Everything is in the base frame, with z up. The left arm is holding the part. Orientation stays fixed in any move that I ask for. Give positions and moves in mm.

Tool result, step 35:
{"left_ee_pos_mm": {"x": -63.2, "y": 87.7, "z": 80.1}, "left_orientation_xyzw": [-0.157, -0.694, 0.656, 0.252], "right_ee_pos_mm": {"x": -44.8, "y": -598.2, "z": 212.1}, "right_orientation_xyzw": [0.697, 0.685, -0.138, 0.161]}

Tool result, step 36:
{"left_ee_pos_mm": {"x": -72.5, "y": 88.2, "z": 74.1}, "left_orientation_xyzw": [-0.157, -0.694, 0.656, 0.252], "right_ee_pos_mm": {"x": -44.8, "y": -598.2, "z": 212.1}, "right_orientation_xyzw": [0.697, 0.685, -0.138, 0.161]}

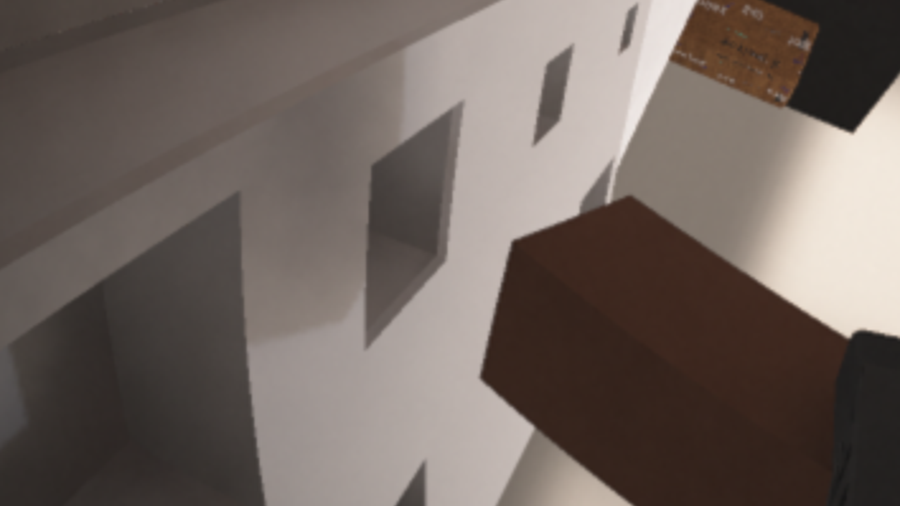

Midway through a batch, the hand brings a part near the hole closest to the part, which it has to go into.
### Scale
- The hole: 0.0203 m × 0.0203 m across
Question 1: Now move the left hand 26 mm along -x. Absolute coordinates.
{"x": -98.5, "y": 88.2, "z": 74.1}
